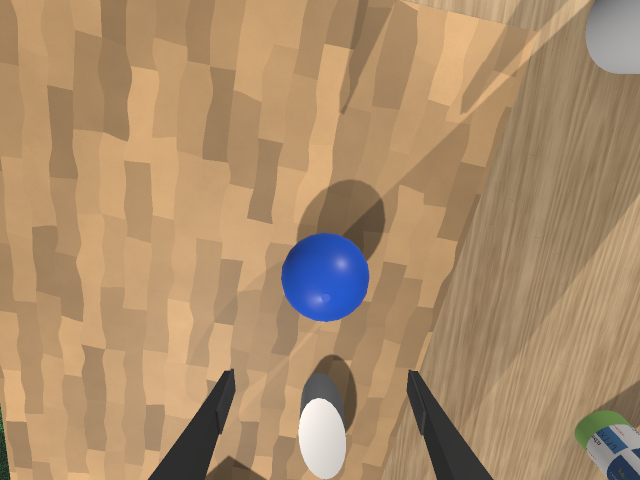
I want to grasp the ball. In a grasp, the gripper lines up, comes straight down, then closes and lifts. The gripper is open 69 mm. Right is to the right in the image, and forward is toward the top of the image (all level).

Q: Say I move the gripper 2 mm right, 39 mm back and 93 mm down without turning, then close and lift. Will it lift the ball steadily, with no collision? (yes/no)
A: no
